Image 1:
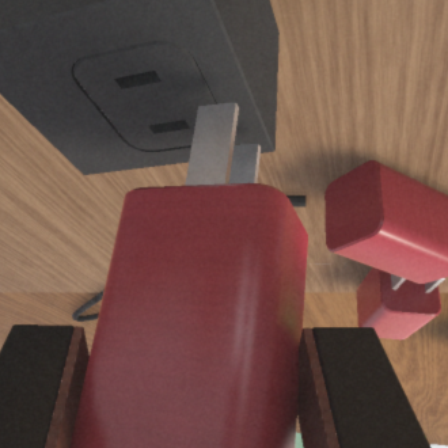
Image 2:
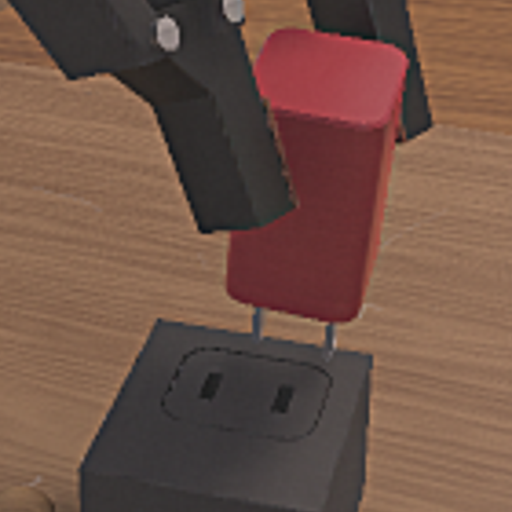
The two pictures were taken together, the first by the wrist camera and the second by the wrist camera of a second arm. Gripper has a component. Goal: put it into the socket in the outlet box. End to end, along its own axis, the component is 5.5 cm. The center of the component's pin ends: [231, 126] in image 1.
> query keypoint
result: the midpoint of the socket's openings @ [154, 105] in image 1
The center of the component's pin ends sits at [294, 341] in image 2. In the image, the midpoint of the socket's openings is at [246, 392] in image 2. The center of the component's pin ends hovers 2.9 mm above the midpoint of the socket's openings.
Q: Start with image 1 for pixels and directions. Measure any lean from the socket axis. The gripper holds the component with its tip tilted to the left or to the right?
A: The tip is tilted to the right.

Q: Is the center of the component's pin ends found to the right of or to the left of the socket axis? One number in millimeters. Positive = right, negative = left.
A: 13.6

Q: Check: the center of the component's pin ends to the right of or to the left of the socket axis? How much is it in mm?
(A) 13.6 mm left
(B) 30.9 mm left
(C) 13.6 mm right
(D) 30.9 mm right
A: C

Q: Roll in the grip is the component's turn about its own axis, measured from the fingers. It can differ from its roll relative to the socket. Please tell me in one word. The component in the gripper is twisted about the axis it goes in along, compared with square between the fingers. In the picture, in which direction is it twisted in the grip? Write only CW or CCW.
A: CCW

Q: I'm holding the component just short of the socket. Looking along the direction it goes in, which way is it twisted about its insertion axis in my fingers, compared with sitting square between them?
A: Counterclockwise

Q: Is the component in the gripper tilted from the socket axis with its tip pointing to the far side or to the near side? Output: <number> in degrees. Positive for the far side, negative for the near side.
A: -6

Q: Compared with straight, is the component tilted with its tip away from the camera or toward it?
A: It's tilted with its tip toward the camera.

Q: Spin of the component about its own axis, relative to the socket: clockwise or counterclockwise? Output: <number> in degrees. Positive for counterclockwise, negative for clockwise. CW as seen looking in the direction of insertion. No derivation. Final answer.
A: 1

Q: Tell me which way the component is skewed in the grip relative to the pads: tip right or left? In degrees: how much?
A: right, 8 degrees
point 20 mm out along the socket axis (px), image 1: [135, 206]
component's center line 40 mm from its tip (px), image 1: [197, 373]
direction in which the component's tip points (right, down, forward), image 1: [0.15, -0.92, 0.37]
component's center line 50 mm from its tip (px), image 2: [322, 102]
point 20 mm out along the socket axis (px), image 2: [247, 296]
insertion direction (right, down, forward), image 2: [0.04, 0.85, 0.53]
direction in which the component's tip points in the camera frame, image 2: [-0.01, 0.79, 0.61]
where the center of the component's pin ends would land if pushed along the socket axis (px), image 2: [293, 354]
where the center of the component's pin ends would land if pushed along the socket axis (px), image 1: [232, 112]
